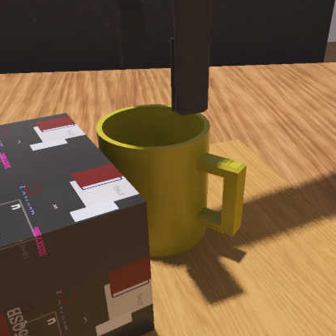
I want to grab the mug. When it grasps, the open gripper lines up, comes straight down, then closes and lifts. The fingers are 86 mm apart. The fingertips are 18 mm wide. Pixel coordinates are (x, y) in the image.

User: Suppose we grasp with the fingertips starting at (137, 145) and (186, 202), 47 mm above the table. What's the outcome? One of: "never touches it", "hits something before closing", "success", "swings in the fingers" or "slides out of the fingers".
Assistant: success
